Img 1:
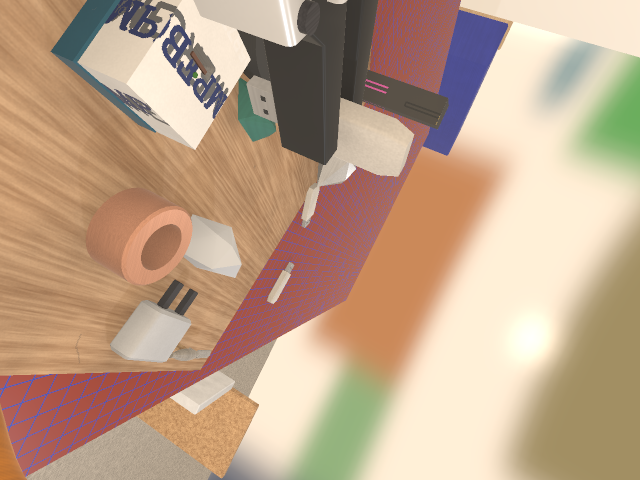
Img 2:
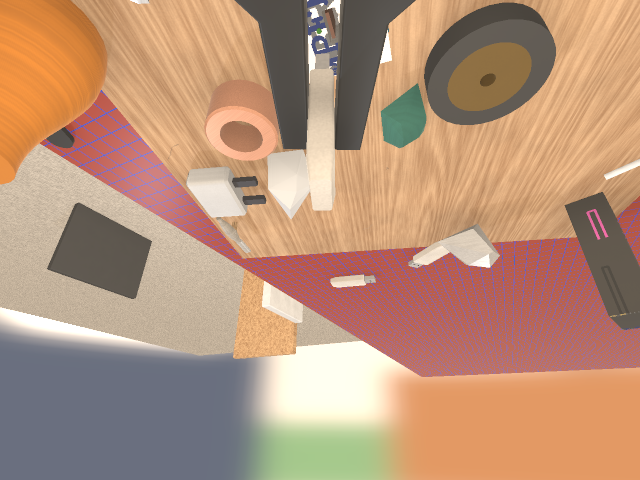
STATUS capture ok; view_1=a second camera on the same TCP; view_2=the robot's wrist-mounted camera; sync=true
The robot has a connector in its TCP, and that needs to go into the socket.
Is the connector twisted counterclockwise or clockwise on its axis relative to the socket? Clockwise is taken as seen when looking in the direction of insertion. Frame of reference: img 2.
Clockwise
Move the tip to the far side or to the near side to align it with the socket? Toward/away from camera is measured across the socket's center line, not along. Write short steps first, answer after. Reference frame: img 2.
Img 2: tip at (323, 70), socket at (332, 26)
Img 1: tip at (253, 95), socket at (202, 62)
Let g be the gap along the axis, d the offset away from img 2's camera, and s the offset to the right in img 2
s ≈ -3.4 mm
In img 2 it looks 12.5 mm out along the axis: 0.49 g + 0.87 d + 0.02 s = 12.5
In img 1 it looks 16.7 mm out along the axis: 0.77 g + 0.46 d + 0.45 s = 16.7
Solving: g = 22.7 mm, d = 1.7 mm
Final answer: Near side
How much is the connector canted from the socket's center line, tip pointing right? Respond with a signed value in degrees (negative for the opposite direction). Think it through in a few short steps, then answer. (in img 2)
Tip at (323, 70)
50 mm back along its center line: (321, 187)
If it were straight, that would be at (321, 187)
The difference has a component of 0.0 px left
At about 3.7 px/mm, that's 0.0 / 3.7 = 0.0 mm
Its tail end leans asin(0.0 / 50) = 0° that way
Final answer: 0
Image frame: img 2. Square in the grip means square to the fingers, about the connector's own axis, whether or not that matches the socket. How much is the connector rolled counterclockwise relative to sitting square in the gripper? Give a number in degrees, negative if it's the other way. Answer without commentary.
3
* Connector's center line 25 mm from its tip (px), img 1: (321, 122)
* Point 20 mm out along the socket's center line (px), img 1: (251, 81)
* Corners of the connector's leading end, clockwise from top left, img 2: (315, 53), (329, 52), (330, 85), (317, 85)
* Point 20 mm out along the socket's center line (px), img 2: (333, 60)
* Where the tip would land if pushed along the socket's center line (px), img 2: (323, 31)
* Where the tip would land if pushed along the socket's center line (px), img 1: (198, 72)
